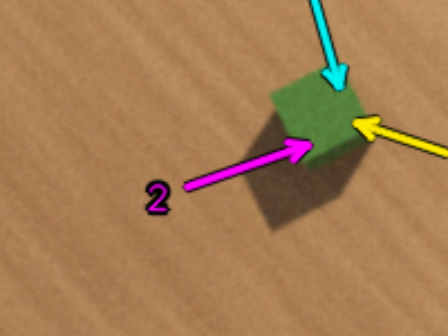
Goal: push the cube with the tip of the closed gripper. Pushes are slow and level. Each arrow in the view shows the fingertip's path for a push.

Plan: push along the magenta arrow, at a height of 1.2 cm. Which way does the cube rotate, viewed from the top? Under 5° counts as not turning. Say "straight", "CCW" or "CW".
CCW
